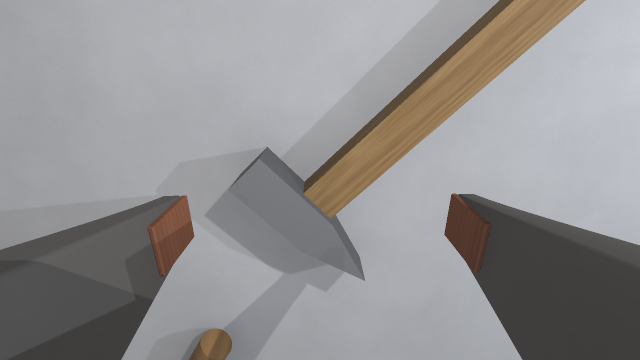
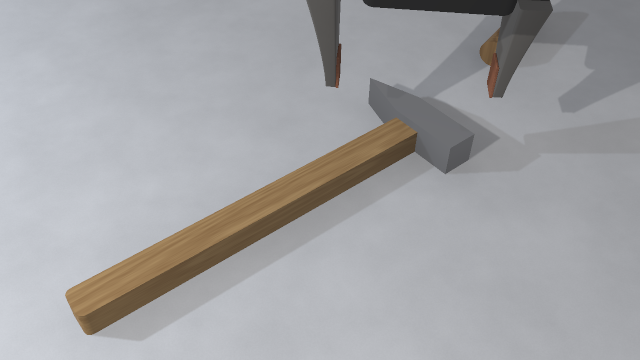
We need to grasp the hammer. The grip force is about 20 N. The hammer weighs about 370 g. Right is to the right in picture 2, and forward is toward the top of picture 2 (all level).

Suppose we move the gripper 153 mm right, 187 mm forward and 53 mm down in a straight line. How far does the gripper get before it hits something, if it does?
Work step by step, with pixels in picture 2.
Path of the gripper's tip: (413, 85) to (554, 13)
Height above the table: 65 mm to 12 mm
Nothing is in the way.
Answer: All the way
